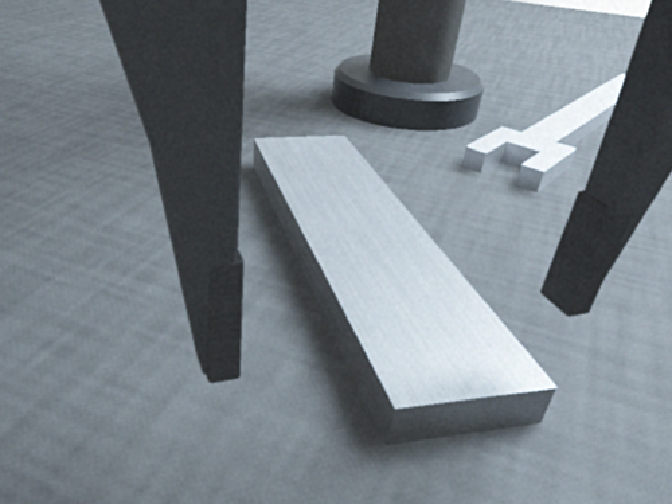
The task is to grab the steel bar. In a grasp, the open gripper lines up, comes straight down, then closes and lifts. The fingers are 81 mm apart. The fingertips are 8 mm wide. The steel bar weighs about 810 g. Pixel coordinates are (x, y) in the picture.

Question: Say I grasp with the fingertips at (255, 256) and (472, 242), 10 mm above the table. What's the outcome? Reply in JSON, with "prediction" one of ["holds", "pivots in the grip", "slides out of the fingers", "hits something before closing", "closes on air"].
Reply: {"prediction": "holds"}
